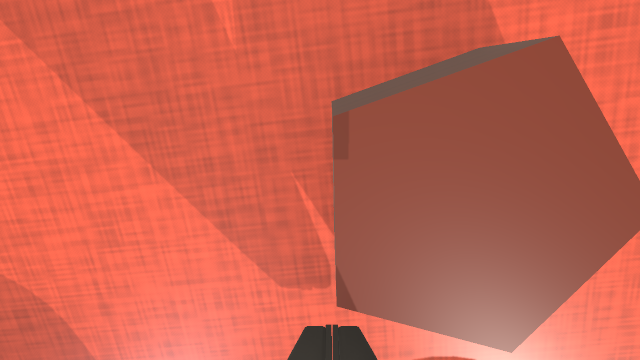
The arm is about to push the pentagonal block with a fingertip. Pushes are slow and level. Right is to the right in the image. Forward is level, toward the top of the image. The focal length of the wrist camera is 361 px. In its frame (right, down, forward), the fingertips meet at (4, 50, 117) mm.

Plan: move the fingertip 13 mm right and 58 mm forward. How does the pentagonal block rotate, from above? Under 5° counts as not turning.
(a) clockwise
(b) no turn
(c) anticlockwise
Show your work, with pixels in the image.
The push goes from (332, 335) to (380, 160).
In the image, it goes mostly up.
The center of mass is at (449, 189). Projected to the push's height, it's at (441, 181).
The push's line passes left of the center of mass.
Pushing up, left of the center of mass, turns it clockwise.
Answer: a

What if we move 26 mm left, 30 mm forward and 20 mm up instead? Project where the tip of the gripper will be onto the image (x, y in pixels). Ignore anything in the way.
(228, 289)
